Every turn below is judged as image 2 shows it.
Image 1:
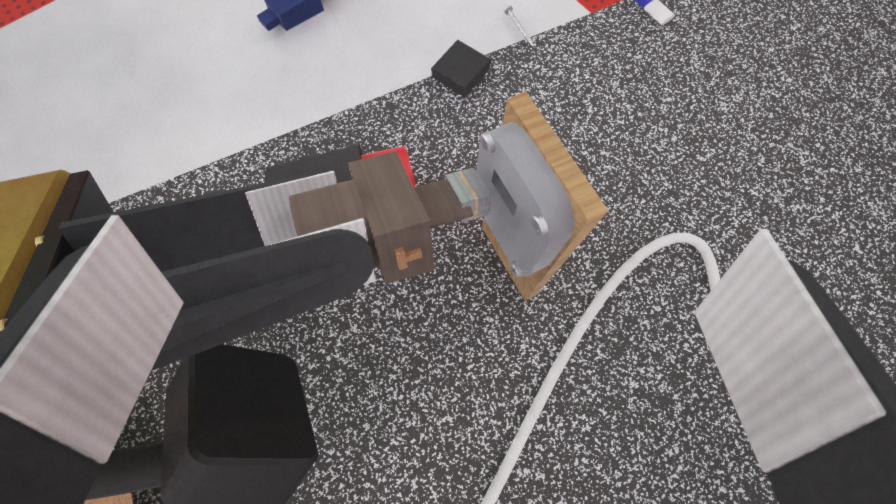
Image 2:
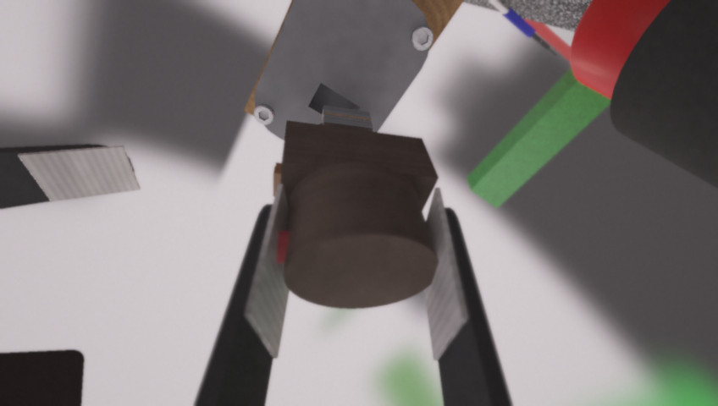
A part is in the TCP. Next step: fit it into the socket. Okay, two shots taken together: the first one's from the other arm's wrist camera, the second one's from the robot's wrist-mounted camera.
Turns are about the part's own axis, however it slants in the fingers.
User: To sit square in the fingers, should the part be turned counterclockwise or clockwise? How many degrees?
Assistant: counterclockwise, 11 degrees
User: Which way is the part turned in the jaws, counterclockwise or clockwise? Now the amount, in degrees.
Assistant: clockwise, 11 degrees
